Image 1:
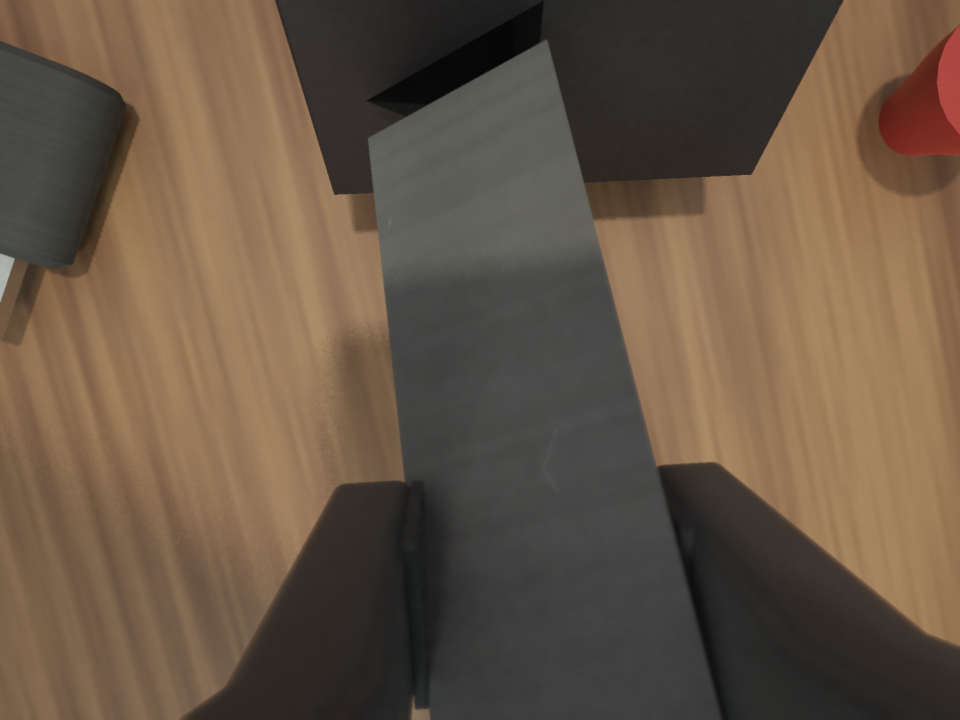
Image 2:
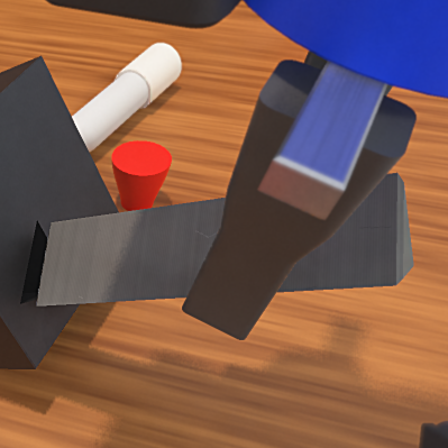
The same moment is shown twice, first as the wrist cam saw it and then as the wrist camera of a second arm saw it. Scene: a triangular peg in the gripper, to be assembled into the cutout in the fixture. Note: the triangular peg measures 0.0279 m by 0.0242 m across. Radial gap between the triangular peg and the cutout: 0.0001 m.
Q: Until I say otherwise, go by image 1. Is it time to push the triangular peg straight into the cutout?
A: Not yet. Tilt the triangular peg's tail end 5 degrees left and 5 degrees towards the camera, pivoting on its tip. Move the triangular peg 1 mm towards the camera. Then push it straight in.
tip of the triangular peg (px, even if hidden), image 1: [479, 120]
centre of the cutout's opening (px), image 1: [479, 95]
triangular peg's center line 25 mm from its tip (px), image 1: [508, 270]
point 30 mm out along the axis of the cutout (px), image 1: [494, 267]
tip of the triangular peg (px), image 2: [54, 273]
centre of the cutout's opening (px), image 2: [45, 270]
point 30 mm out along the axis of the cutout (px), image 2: [123, 261]
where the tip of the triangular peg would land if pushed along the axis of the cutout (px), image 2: [47, 274]
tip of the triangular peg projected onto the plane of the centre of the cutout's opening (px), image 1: [478, 104]
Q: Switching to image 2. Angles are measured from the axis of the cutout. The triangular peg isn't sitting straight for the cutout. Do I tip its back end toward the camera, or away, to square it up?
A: Toward
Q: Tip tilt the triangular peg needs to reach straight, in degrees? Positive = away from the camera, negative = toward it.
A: +7°
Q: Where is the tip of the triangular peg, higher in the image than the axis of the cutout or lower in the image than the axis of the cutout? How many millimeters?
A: 1 mm lower
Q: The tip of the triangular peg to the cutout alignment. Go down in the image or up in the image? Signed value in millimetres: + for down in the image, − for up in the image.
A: -1
